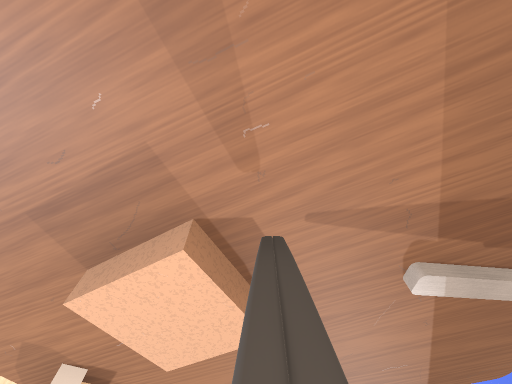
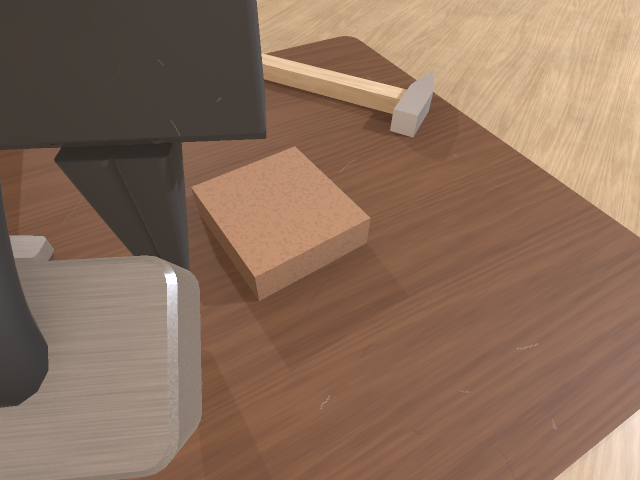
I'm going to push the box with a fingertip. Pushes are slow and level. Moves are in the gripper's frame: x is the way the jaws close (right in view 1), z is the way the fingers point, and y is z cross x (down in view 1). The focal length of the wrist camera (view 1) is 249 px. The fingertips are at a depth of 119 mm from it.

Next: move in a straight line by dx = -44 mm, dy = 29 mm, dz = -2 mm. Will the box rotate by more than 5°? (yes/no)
yes

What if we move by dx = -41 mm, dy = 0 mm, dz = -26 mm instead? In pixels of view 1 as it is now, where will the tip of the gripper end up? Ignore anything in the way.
(171, 288)

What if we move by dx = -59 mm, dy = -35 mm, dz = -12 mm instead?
(112, 194)

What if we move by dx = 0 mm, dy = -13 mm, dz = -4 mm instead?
(274, 224)
